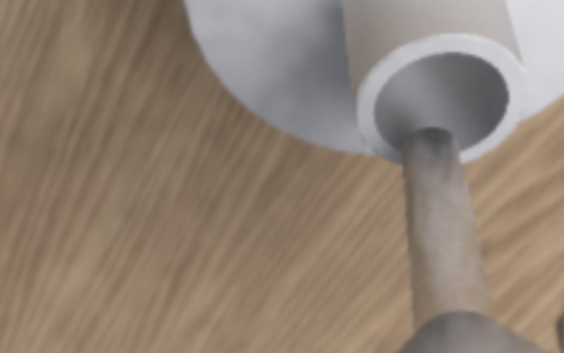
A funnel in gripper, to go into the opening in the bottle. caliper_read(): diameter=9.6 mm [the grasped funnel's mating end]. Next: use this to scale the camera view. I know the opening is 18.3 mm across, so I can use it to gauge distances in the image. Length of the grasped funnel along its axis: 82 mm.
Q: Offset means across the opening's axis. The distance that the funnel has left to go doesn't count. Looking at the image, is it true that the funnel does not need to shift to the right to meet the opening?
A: No
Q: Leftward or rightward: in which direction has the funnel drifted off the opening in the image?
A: Leftward
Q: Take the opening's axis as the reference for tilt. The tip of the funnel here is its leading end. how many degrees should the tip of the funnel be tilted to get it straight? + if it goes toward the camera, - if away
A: +5°
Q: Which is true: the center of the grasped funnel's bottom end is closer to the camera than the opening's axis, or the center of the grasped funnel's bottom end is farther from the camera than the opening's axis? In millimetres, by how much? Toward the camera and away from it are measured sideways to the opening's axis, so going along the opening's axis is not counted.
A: farther, 5.0 mm
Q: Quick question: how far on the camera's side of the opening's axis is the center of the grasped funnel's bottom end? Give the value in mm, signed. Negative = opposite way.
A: -5.0
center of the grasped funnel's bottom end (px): (429, 149)
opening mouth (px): (440, 107)
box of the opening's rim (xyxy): [373, 52, 509, 157]
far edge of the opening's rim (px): (449, 155)
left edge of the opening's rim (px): (374, 122)
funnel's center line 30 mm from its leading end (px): (452, 307)
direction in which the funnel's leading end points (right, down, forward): [0.02, -0.76, 0.65]
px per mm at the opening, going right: 7.6
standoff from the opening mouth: 2.3 mm
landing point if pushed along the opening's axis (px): (427, 138)
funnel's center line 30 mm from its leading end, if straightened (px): (459, 321)
